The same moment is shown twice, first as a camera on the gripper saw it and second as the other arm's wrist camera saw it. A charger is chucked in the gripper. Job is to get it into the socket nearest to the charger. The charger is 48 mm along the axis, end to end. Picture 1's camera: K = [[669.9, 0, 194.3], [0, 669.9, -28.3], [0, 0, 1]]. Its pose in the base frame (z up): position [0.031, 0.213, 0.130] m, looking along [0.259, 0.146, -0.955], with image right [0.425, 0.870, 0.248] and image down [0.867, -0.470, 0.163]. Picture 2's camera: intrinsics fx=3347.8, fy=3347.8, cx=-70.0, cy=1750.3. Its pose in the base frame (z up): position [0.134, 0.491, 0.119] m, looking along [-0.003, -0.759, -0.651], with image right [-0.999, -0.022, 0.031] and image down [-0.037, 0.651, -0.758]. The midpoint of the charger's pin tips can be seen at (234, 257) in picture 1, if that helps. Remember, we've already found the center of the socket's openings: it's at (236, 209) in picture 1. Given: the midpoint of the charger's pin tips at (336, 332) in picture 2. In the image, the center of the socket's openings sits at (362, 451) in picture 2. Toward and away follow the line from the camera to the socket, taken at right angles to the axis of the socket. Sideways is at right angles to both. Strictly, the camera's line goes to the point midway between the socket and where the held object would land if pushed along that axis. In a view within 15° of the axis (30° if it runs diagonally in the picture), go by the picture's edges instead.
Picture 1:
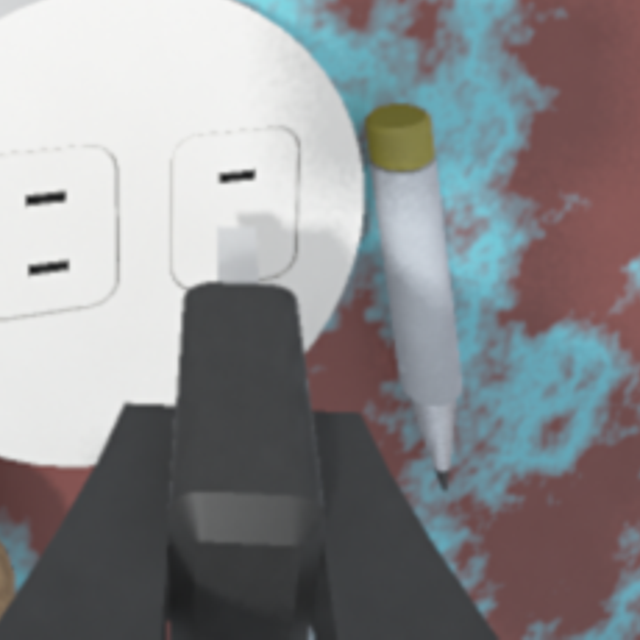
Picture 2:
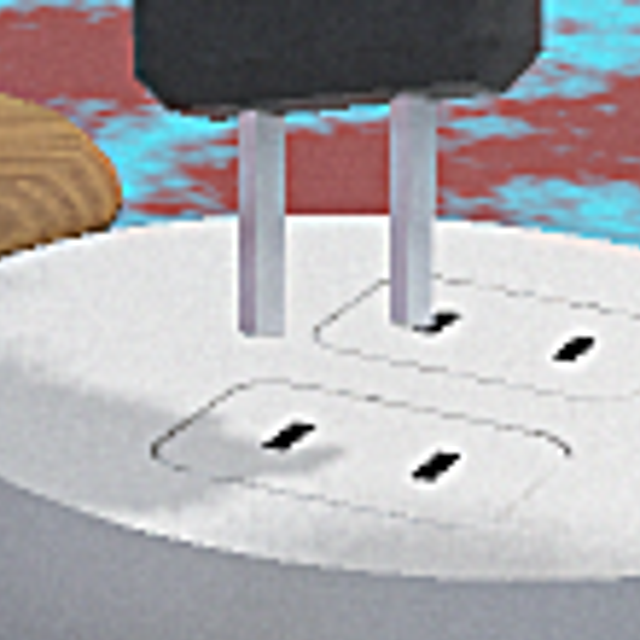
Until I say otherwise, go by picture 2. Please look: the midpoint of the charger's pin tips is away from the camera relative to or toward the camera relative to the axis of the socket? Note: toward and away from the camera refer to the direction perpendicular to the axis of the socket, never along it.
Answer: Away

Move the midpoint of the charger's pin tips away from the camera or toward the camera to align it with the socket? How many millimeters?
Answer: Toward, 4 mm

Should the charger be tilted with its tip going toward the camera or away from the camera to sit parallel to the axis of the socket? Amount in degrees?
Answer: Away, 20°

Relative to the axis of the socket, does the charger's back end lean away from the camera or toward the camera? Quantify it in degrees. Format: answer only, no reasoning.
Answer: Away, 20°
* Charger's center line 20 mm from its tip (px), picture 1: (237, 366)
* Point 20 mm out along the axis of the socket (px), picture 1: (277, 275)
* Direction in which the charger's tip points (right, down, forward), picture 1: [0.04, -0.38, 0.92]
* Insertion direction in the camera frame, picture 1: [-0.25, -0.16, 0.95]
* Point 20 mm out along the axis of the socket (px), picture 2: (391, 188)
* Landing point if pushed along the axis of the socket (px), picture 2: (325, 430)
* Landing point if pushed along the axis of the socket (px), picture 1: (221, 233)

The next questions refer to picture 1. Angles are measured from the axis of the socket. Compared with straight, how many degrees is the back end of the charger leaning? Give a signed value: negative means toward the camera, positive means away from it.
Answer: +4°

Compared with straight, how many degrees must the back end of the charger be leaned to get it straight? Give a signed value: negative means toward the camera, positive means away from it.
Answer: -4°
